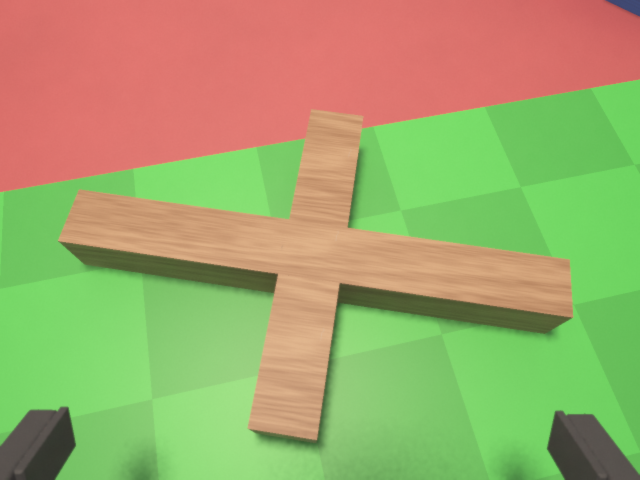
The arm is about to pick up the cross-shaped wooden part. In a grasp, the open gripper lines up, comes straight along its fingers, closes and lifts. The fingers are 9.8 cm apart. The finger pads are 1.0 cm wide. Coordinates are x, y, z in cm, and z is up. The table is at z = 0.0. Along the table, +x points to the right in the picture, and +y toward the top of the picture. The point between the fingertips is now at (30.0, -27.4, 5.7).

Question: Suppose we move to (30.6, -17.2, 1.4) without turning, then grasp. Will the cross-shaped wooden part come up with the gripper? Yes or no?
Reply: Yes
